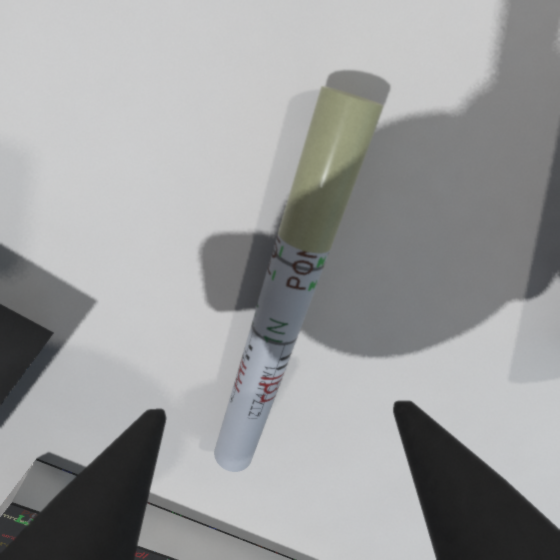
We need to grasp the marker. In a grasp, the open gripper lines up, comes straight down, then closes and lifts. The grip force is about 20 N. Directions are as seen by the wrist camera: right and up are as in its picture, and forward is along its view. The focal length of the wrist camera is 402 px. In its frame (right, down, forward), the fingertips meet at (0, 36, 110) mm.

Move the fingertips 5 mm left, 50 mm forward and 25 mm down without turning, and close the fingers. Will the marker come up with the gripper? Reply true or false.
true

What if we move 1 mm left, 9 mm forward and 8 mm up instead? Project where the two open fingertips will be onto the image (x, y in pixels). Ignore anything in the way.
(170, 377) and (380, 370)

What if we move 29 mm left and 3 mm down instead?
(57, 424) and (286, 416)

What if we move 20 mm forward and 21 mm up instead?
(183, 329) and (375, 323)

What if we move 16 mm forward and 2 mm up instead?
(180, 389) and (378, 383)
